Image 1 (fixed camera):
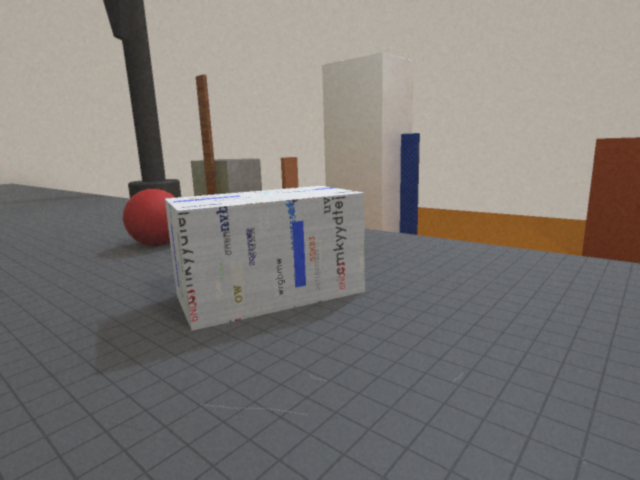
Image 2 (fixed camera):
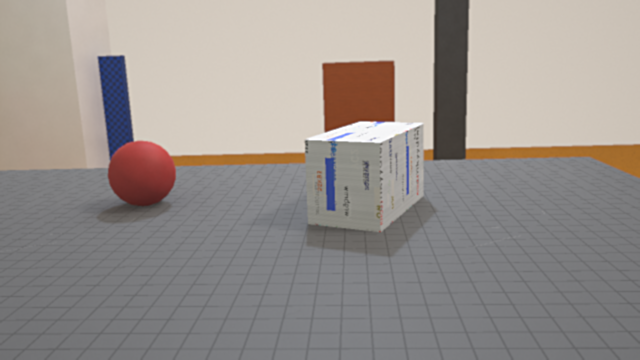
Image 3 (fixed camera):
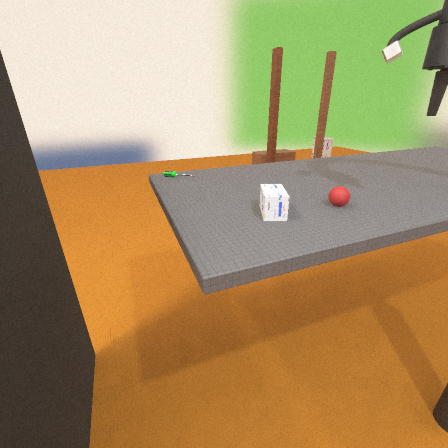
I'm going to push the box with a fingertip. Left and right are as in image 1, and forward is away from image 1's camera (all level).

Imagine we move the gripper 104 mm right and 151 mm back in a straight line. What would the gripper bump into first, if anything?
Nothing
